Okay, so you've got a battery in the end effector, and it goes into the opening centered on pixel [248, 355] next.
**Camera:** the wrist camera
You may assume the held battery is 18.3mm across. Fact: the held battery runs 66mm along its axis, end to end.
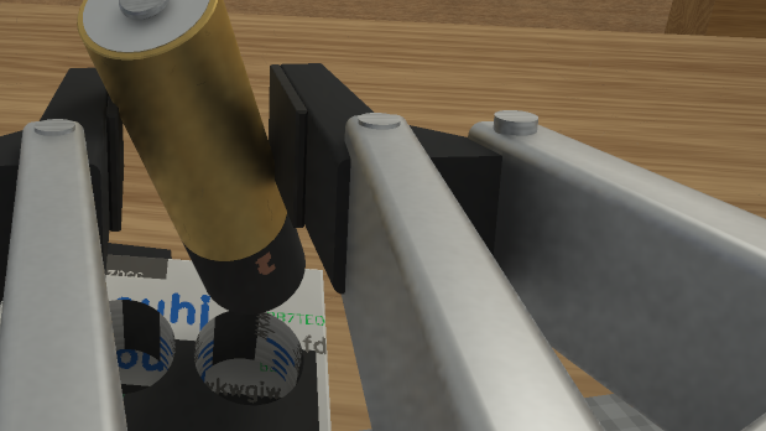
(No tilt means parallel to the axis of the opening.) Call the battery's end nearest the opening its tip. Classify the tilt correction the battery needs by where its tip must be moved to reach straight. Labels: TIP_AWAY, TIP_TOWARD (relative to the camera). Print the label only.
TIP_TOWARD

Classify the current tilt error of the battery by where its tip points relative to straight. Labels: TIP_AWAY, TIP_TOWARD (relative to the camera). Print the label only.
TIP_AWAY

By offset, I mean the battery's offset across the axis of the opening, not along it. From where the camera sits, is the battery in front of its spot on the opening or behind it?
behind

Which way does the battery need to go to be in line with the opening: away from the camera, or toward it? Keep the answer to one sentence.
It needs to go toward the camera.

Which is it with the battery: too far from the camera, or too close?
Too far from the camera, 8.7 mm.

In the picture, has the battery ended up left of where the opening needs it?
Yes

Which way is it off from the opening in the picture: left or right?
Left

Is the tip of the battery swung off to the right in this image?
Yes.

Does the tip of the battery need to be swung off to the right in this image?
No.
